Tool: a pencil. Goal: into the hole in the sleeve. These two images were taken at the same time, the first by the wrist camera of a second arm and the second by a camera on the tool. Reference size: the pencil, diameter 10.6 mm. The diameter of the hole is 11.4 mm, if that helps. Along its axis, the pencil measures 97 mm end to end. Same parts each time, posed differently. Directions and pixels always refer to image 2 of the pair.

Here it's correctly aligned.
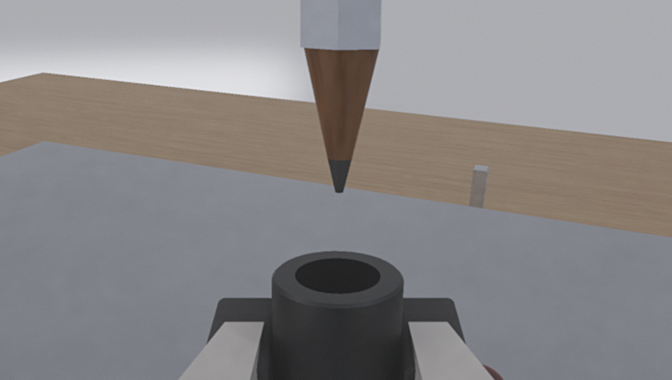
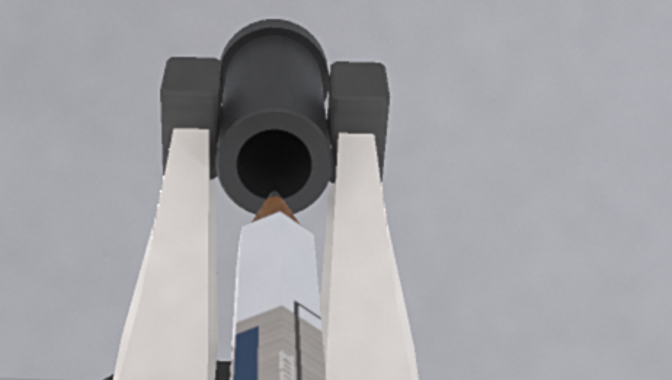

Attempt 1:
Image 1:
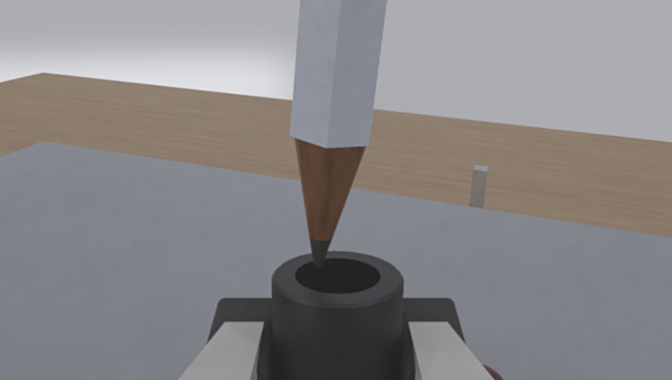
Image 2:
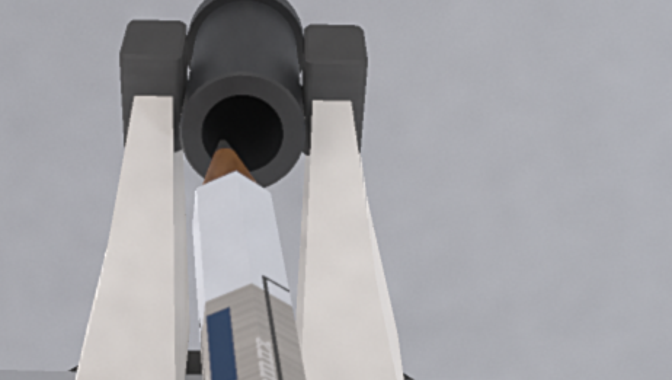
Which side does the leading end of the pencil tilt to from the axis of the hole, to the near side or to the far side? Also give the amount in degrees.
near side, 6.1°
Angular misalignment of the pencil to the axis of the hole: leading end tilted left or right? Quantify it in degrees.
left, 5.2°
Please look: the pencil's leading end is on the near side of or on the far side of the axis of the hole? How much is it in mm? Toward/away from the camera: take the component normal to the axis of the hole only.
far side, 1.0 mm
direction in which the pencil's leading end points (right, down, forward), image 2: [-0.08, -0.54, 0.84]
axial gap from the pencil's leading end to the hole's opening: 1.7 mm

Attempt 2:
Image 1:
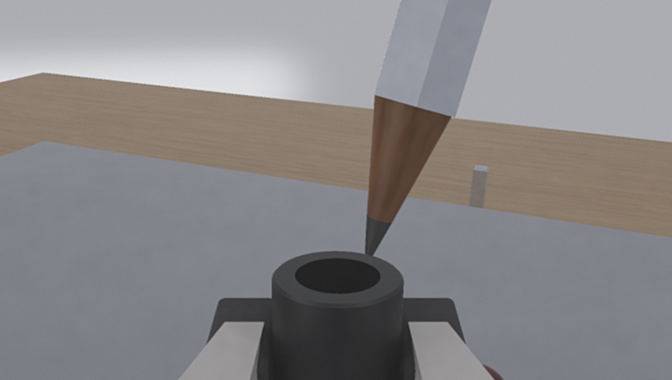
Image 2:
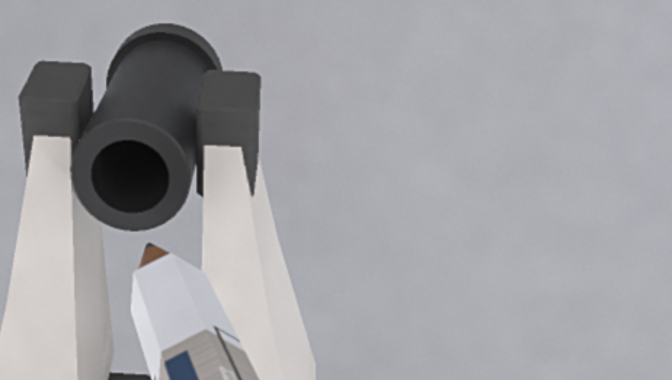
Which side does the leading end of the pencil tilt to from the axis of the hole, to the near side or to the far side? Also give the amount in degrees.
far side, 10.8°
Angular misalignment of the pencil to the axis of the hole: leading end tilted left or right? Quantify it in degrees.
left, 12.1°
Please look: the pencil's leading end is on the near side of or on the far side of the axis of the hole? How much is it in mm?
far side, 6.4 mm
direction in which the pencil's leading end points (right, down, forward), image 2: [-0.22, -0.34, 0.92]
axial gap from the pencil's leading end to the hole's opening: 6.2 mm

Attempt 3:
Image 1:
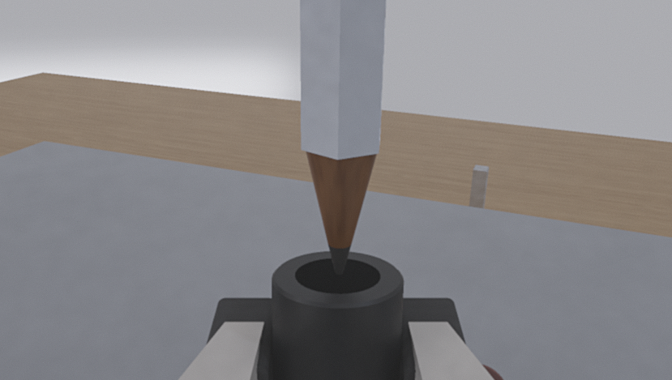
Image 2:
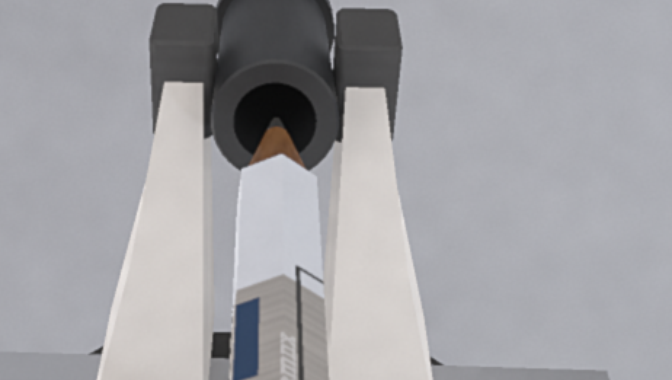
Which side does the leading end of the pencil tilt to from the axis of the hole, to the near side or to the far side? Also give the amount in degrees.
near side, 7.1°
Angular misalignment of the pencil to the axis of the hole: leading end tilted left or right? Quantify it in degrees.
right, 0.3°
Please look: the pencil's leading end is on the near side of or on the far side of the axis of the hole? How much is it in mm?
near side, 0.3 mm
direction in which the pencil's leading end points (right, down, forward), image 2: [0.01, -0.58, 0.82]
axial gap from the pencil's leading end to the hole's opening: 0.2 mm

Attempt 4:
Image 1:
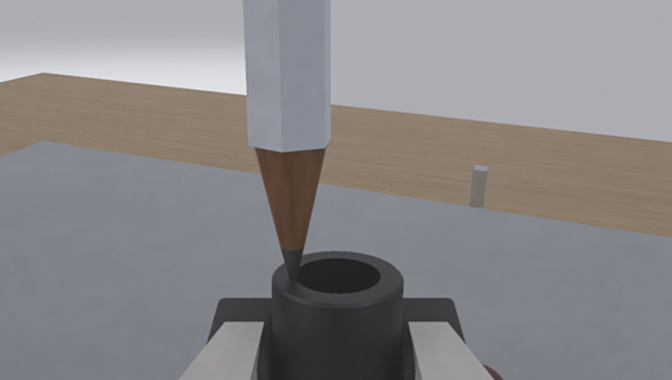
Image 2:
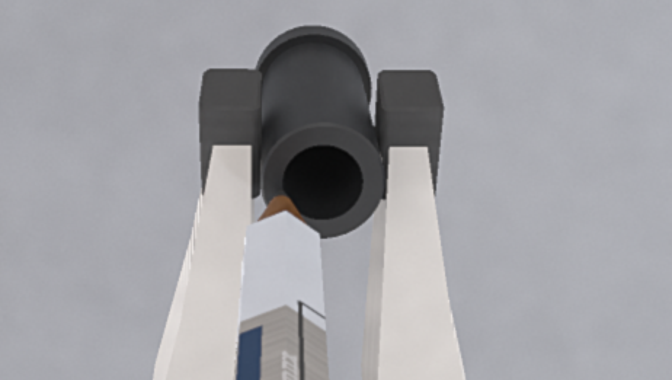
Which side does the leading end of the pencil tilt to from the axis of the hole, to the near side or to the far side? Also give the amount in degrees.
near side, 0.1°
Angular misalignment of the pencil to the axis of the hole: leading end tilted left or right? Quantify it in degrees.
right, 0.7°
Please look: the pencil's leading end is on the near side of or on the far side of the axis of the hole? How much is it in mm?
far side, 1.1 mm
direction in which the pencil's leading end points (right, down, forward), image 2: [0.02, -0.44, 0.90]
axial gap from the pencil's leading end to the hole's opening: 0.2 mm
